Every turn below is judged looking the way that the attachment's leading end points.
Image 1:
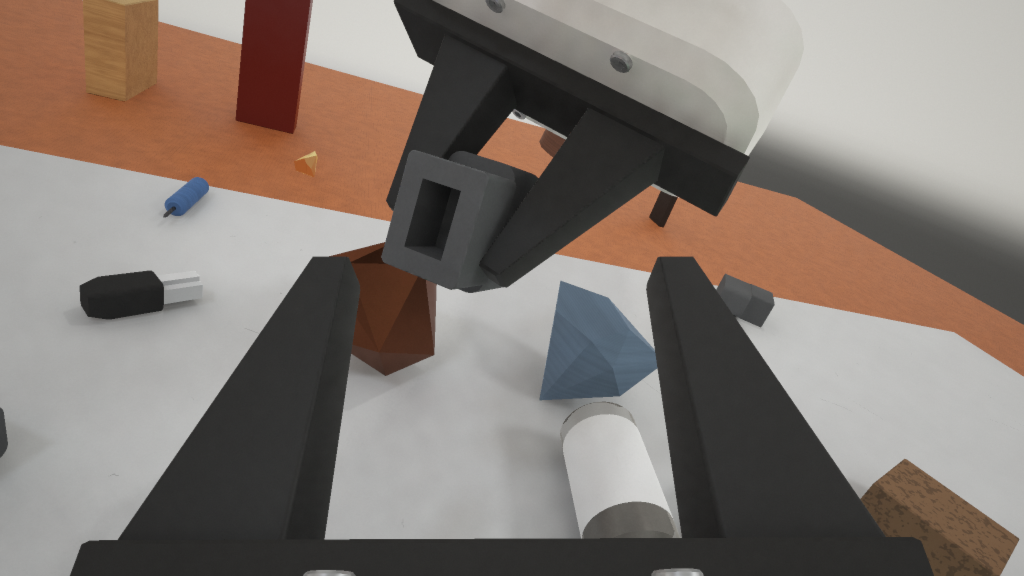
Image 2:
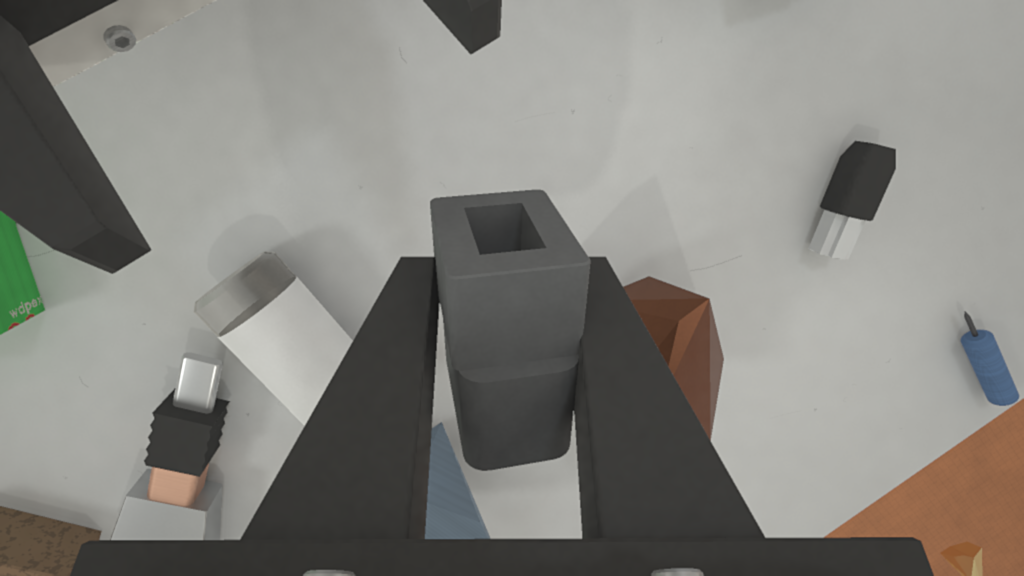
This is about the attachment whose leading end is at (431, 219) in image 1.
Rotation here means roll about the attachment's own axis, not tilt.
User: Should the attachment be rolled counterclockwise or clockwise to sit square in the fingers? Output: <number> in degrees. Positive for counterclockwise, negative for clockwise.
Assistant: 12
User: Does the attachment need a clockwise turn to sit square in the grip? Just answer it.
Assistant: No
